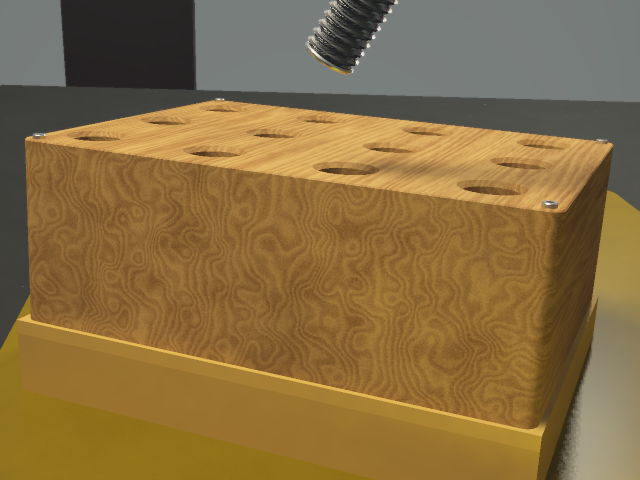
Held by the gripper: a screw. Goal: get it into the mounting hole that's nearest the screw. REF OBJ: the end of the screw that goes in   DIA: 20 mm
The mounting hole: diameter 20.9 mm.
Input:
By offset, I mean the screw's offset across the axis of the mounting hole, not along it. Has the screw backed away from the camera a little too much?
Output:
No
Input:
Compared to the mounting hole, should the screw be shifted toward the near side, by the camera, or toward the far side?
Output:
Toward the far side, 6.4 mm.
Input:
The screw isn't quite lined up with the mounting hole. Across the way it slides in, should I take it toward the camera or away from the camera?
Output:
away
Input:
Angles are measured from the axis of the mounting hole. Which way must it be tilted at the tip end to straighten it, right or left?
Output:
right
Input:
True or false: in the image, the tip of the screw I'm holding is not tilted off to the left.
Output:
False
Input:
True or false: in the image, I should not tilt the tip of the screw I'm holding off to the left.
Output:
True
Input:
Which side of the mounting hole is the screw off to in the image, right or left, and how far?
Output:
Left, 8.8 mm
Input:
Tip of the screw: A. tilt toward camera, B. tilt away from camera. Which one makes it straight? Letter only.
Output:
A
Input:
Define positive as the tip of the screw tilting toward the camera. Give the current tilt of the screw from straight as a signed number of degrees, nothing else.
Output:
-11.9
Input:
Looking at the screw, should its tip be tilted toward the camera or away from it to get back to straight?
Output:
toward
